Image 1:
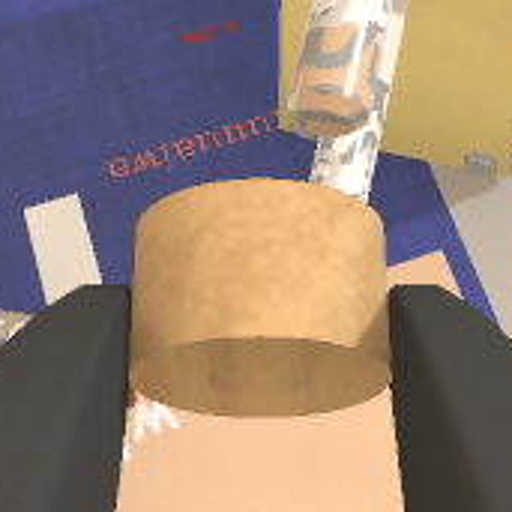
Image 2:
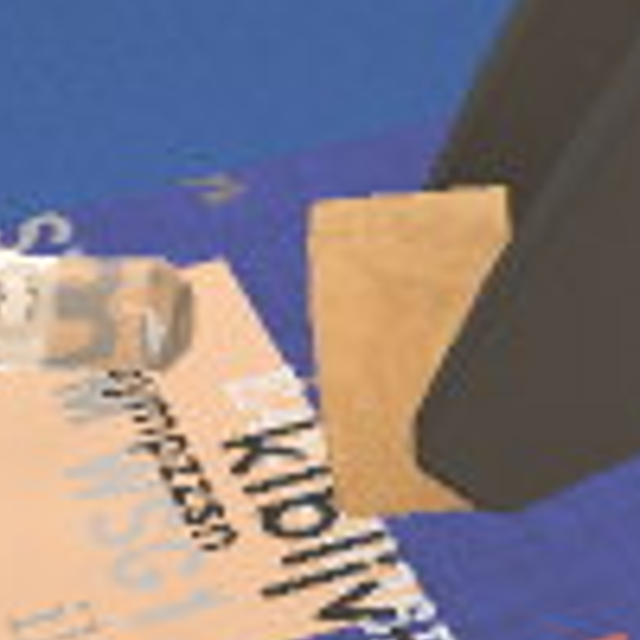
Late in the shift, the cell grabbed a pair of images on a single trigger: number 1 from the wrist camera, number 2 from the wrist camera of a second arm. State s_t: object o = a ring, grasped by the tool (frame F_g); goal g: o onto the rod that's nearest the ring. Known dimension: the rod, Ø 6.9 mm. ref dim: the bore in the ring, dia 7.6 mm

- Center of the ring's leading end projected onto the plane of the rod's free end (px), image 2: (171, 353)
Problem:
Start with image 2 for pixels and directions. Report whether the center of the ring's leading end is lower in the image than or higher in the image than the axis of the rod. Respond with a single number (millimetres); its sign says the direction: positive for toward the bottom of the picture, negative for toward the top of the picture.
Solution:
2
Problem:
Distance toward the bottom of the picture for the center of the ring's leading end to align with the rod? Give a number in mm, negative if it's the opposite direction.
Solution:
-2
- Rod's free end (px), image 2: (184, 318)
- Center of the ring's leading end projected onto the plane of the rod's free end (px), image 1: (288, 118)
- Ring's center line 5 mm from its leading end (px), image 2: (410, 354)
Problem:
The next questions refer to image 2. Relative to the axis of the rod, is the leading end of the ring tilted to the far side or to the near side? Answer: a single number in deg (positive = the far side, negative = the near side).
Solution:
-11
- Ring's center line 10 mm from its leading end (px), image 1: (260, 356)
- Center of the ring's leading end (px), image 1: (260, 229)
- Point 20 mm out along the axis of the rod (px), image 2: (500, 332)
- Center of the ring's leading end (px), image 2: (328, 361)
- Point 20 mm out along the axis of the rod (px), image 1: (268, 361)
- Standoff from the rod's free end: 10 mm
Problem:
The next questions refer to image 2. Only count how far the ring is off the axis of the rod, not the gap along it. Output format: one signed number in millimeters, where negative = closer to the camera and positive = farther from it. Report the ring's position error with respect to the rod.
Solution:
-2
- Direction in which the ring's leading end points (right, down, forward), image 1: [0.00, -0.81, 0.59]
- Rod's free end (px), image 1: (324, 123)
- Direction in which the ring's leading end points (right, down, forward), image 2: [-0.99, 0.09, -0.06]
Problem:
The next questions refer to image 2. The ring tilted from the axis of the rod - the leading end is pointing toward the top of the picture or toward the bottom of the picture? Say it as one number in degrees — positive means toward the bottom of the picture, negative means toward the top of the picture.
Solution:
7
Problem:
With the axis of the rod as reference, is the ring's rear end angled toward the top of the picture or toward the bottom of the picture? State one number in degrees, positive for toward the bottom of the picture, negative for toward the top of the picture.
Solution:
-7
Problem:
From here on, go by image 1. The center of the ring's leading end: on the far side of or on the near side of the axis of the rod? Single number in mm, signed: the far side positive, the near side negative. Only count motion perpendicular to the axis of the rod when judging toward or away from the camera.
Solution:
1
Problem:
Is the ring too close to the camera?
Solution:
No.
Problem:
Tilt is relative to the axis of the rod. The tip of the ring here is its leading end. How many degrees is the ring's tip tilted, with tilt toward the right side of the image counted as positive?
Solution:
-13°
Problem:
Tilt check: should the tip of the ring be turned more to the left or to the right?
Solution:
right
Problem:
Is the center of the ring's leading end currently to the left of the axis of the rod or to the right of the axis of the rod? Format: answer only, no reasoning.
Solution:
Left
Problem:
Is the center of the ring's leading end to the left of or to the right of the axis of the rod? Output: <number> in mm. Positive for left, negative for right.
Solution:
3
